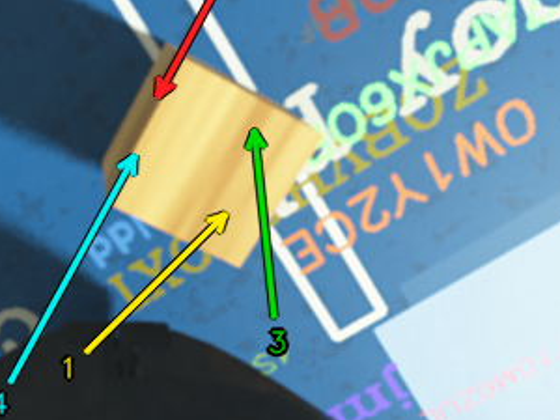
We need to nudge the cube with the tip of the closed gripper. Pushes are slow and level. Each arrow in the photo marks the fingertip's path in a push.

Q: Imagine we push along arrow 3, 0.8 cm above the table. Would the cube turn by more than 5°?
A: Yes.
